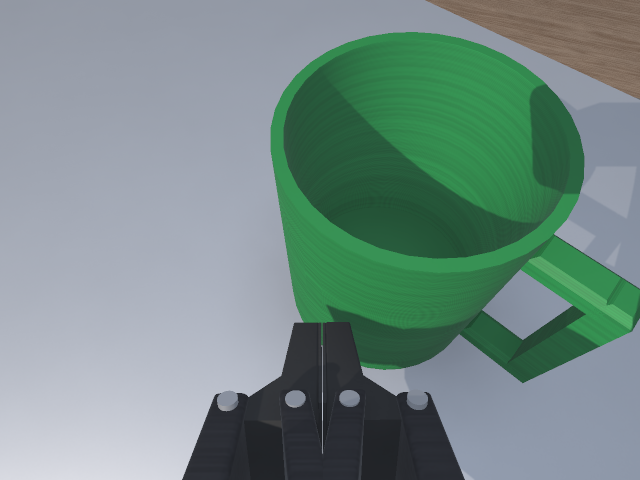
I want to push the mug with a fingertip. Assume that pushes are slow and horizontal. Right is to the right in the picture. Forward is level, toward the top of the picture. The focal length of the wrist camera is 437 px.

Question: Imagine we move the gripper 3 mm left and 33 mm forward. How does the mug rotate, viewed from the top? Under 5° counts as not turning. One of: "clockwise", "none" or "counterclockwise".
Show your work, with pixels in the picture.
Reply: The push goes from [322, 349] to [314, 251].
In the picture, it goes mostly up.
The center of mass is at [406, 244]. Projected to the push's height, it's at [413, 224].
The push's line passes left of the center of mass.
Pushing up, left of the center of mass, turns it clockwise.
Answer: clockwise

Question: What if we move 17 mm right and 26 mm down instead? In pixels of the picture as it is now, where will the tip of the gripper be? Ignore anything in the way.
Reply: [370, 368]

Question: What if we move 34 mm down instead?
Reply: [322, 373]
